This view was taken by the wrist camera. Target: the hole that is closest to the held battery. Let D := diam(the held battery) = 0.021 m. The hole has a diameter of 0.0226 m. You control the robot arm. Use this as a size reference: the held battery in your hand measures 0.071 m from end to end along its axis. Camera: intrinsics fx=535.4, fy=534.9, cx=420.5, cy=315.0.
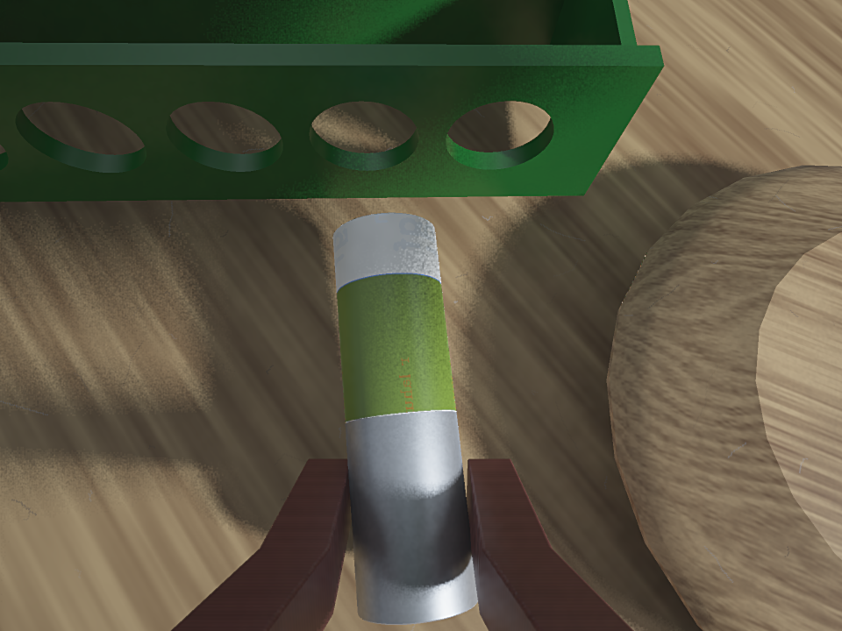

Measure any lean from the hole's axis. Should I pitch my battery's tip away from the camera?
Yes.

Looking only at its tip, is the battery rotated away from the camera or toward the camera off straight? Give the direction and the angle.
Toward the camera, 3.8°

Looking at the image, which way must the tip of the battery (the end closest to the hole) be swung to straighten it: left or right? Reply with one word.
right

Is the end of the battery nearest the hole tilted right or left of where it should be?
left

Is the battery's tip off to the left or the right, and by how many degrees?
The left, 4.0°

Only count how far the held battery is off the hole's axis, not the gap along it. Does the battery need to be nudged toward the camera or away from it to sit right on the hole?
Toward it

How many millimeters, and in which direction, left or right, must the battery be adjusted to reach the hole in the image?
4 mm, left
